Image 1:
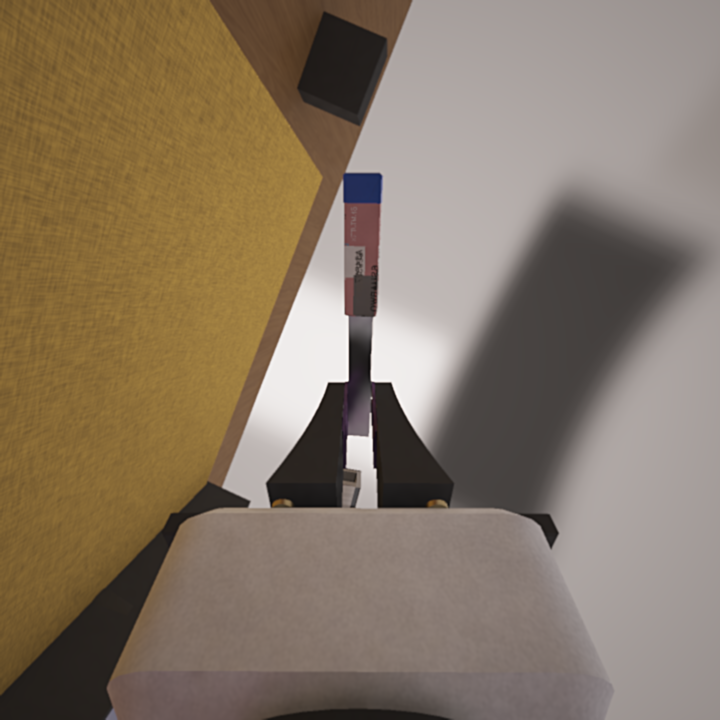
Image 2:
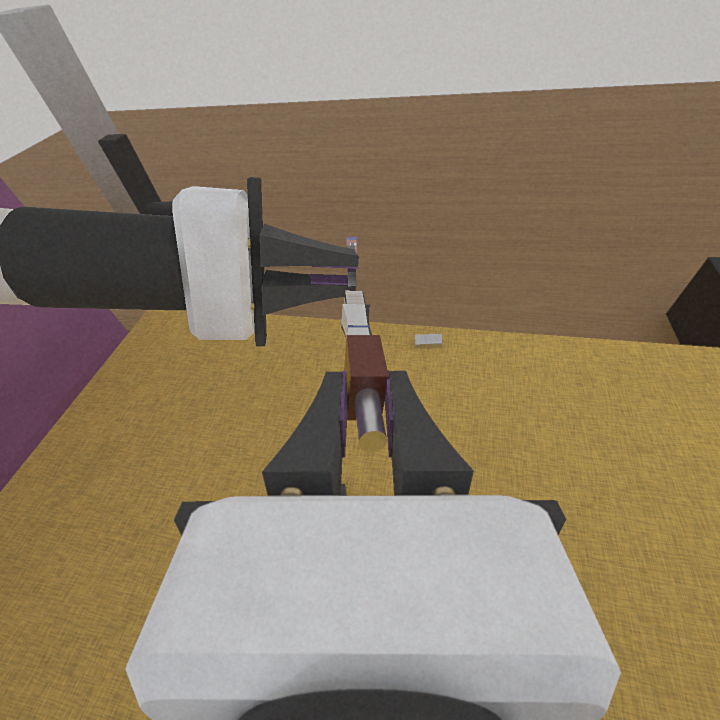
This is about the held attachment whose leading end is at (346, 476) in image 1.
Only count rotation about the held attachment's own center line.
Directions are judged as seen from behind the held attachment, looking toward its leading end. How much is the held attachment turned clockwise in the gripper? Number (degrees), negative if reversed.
6
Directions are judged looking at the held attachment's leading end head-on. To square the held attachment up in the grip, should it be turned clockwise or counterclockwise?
clockwise
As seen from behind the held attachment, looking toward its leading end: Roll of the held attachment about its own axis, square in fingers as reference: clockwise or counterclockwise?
clockwise
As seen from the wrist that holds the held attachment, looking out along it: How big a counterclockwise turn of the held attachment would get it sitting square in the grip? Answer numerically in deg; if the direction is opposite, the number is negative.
6
